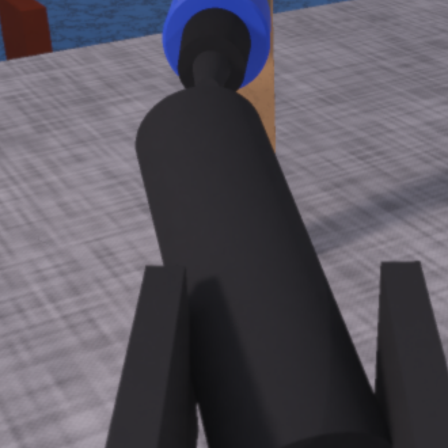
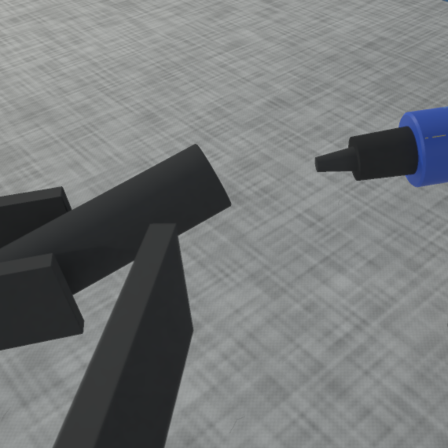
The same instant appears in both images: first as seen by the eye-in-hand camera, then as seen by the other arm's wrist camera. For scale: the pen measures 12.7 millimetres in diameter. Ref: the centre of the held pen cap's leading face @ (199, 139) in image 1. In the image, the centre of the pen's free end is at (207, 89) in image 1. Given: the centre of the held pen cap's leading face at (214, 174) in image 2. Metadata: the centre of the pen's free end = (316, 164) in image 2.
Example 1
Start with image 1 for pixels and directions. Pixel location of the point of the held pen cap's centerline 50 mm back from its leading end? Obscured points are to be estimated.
(299, 445)
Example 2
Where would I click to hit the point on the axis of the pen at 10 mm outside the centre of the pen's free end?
(203, 112)
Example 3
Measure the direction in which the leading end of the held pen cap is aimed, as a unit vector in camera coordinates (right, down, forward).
[-0.26, -0.69, 0.68]
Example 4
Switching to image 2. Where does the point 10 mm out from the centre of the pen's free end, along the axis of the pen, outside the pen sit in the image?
(277, 170)
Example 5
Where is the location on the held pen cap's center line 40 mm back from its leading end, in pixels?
(62, 258)
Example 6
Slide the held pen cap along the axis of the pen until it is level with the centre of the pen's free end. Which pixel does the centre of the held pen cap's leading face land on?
(316, 159)
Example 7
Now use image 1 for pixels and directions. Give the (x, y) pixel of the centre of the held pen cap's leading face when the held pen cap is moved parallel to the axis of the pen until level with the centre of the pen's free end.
(210, 76)
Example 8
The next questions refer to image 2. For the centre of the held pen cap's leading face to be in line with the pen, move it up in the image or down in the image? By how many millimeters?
Down, 1.4 mm
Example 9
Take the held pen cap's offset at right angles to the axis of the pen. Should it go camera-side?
No.
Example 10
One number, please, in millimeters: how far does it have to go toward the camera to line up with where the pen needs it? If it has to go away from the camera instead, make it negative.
-1.7 mm
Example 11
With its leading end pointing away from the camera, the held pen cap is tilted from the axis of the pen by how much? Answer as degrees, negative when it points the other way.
3.2
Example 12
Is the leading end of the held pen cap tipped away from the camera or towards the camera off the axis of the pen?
Away
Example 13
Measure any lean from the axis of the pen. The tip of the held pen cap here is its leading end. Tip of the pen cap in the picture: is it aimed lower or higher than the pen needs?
higher
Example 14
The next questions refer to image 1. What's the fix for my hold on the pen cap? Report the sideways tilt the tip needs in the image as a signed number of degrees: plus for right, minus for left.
17.0°
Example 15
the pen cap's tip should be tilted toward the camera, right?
no
